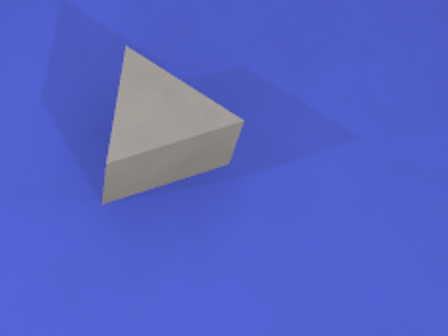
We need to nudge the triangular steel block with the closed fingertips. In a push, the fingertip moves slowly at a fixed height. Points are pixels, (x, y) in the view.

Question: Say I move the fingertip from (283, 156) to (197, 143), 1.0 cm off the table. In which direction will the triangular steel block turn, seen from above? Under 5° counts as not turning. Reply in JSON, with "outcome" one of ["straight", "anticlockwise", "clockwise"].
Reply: {"outcome": "straight"}
